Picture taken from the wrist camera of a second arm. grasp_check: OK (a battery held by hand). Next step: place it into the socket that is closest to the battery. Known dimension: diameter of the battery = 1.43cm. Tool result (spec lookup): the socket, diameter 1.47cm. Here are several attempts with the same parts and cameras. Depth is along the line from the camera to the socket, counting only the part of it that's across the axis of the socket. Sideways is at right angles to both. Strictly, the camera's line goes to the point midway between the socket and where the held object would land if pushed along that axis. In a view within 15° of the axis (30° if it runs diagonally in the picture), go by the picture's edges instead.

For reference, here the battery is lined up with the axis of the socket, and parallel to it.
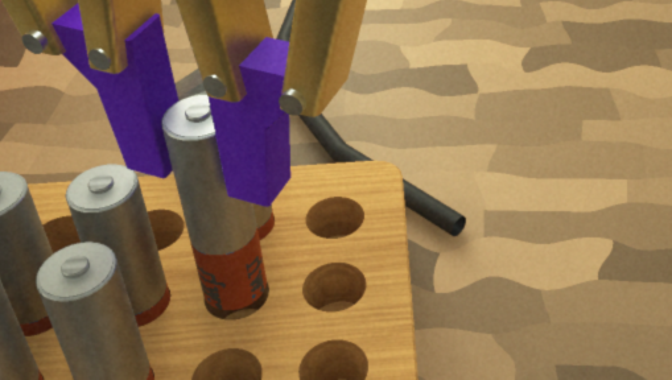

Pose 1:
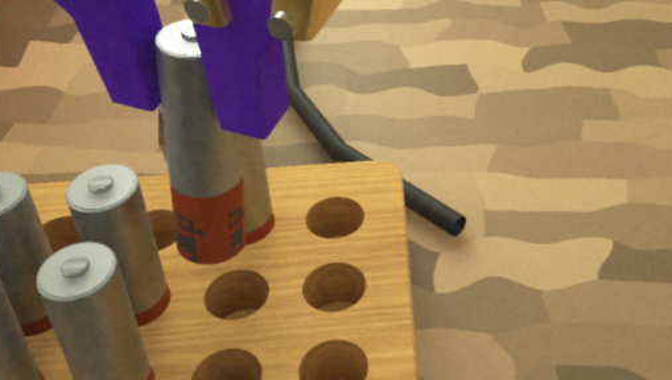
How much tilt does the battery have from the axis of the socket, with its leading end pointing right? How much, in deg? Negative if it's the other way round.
-6
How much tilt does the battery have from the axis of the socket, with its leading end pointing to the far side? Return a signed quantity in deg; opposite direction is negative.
-3

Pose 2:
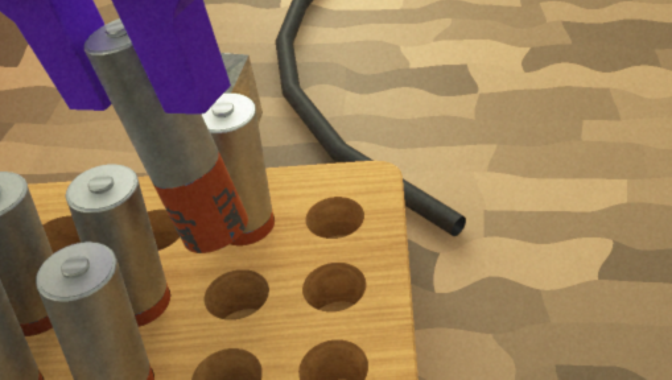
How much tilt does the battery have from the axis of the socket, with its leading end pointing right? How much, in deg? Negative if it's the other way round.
10
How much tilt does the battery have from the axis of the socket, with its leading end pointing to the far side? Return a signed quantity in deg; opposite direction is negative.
-8

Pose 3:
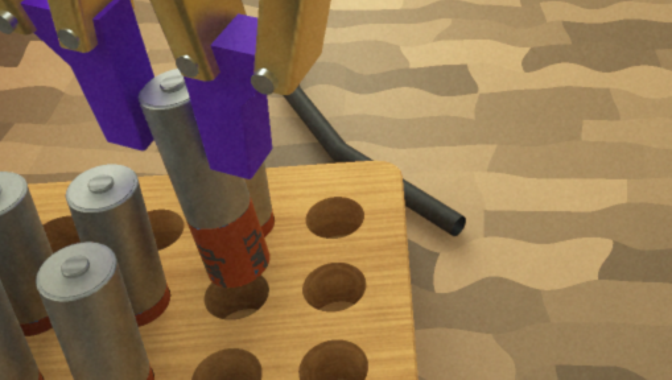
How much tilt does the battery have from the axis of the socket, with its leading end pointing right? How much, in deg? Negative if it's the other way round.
6
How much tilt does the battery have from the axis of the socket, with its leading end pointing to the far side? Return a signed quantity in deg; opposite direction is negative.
-5

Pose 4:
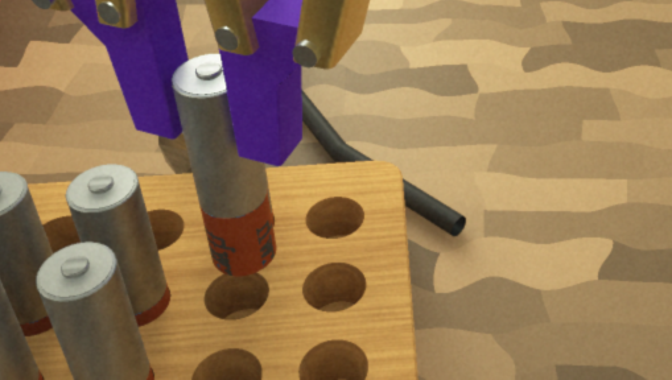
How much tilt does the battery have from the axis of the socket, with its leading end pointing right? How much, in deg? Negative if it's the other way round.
0
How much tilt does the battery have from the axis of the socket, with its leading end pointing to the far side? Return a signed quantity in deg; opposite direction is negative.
0

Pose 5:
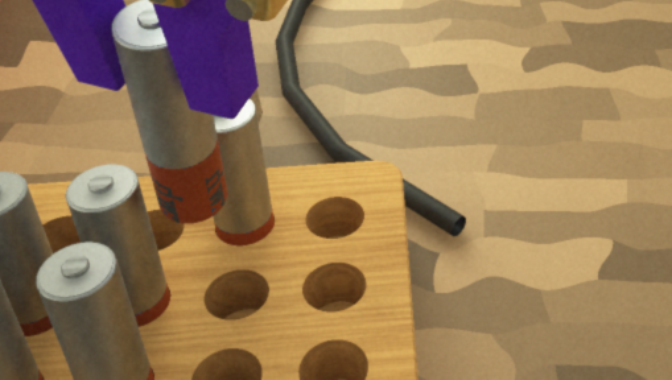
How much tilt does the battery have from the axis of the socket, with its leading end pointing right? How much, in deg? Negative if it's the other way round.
0
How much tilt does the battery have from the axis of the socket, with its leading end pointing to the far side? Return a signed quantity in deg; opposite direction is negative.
9

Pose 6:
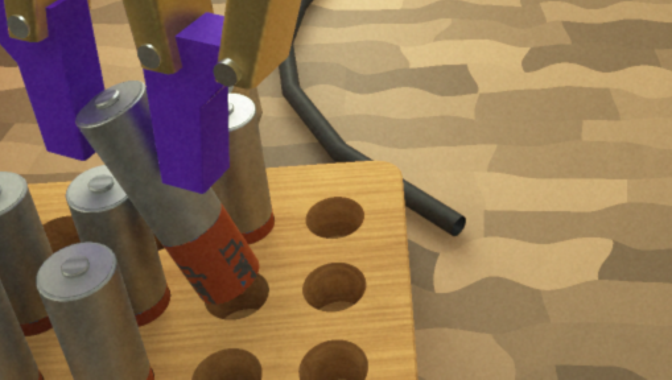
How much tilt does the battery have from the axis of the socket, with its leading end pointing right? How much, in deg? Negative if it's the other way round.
17
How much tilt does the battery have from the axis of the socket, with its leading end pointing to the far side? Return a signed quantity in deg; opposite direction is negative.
-10
